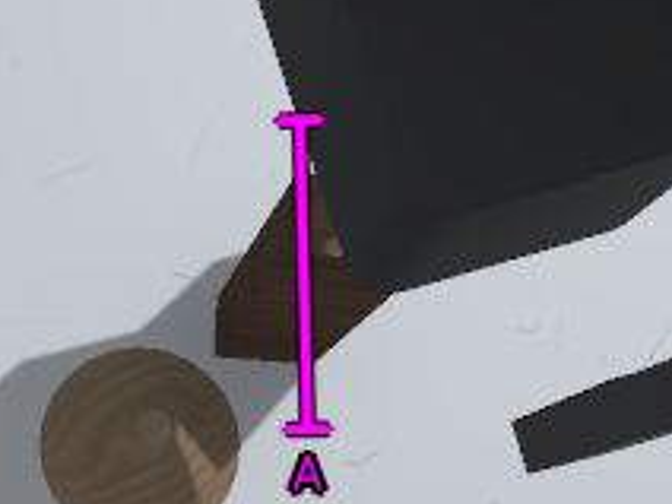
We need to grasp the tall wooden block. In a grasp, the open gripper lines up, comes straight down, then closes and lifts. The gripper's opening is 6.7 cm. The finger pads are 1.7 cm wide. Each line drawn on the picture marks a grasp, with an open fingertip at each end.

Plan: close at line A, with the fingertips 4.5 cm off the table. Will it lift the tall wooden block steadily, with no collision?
Yes
